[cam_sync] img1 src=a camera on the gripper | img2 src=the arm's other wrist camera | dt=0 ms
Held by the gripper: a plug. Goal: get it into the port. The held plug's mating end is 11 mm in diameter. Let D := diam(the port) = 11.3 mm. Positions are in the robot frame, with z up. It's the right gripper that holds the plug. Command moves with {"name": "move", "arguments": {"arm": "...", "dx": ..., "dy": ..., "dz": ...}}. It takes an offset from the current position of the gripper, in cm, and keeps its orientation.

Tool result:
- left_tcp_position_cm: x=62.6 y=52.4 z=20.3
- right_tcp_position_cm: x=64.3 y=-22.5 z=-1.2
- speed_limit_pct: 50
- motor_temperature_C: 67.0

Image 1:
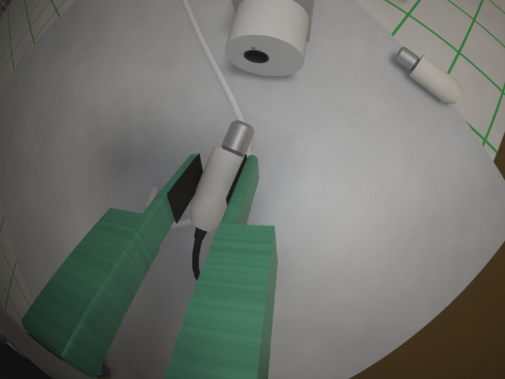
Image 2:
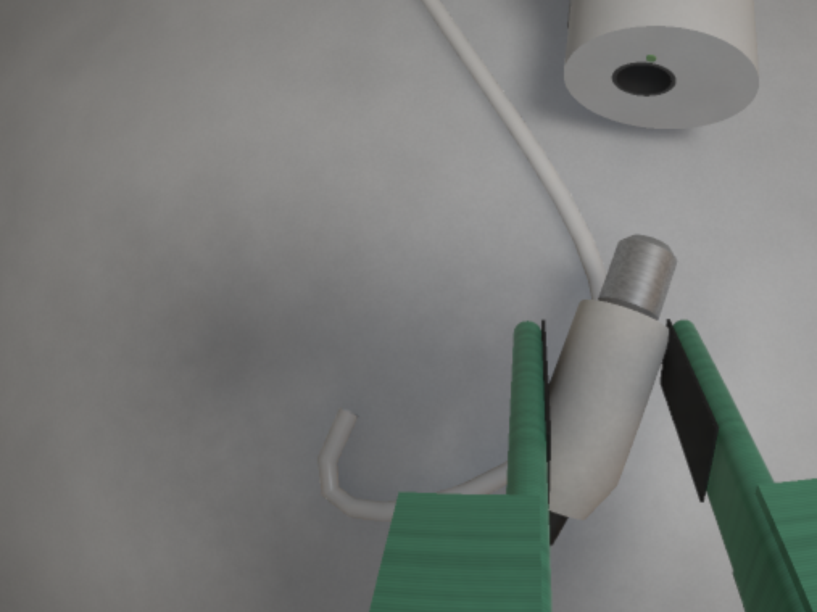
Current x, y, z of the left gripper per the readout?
x=62.6 y=52.4 z=20.3
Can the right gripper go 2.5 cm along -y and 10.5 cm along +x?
{"name": "move", "arguments": {"arm": "right", "dx": 10.5, "dy": -2.5, "dz": 0.0}}
